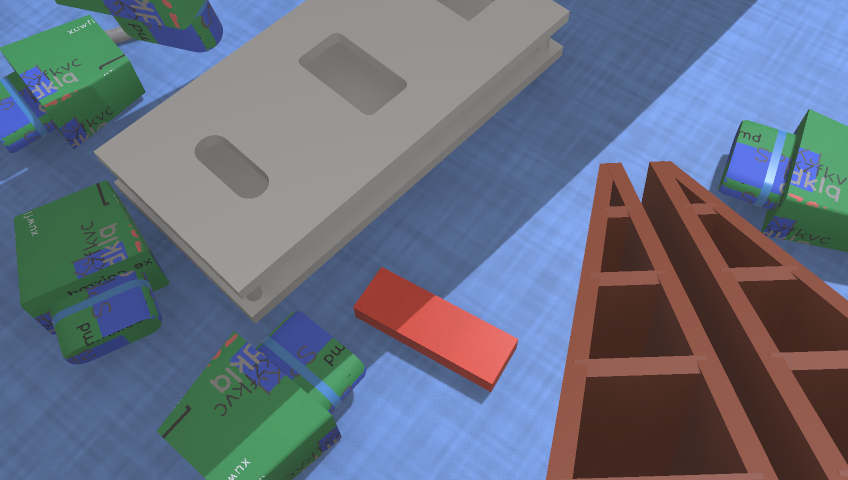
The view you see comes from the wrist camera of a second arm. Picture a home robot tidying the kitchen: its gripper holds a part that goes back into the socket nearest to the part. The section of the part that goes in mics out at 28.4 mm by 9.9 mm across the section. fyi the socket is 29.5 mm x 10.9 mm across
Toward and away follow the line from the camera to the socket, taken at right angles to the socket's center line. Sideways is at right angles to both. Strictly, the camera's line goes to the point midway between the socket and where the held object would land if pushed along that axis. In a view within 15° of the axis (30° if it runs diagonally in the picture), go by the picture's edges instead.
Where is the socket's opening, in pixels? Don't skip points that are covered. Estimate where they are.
(231, 166)
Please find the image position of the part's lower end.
(174, 31)
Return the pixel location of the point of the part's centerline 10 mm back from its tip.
(155, 2)
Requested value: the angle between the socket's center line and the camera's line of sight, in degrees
38
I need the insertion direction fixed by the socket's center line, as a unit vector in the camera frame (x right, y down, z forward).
[0.03, 0.50, 0.87]
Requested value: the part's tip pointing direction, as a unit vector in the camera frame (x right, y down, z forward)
[0.16, 0.45, 0.88]
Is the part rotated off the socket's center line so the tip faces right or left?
Right
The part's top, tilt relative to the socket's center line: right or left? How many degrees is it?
8 deg left
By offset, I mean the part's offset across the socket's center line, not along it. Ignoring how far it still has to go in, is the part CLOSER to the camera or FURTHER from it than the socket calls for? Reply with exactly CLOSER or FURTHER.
FURTHER
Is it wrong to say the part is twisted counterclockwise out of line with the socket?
No
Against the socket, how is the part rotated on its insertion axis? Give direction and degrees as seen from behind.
Anticlockwise 23°
